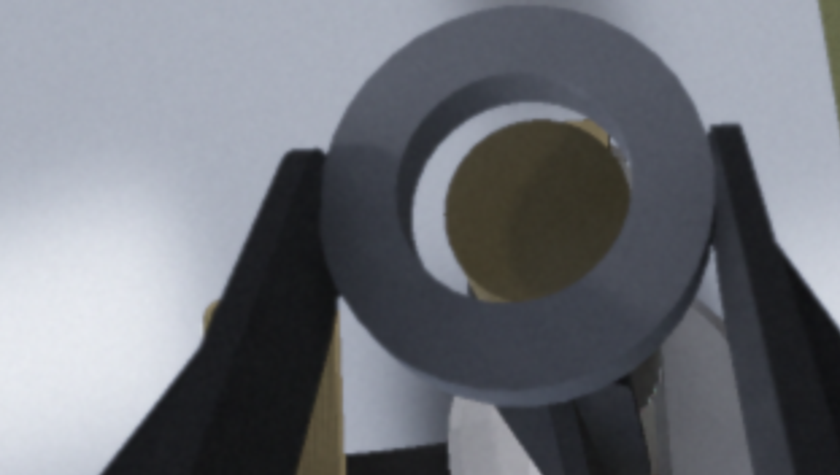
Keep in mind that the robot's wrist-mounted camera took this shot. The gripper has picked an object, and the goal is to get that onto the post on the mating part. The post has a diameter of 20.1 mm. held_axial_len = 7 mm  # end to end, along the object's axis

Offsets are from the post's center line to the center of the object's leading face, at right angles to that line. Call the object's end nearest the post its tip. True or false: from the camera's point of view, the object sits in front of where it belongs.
True
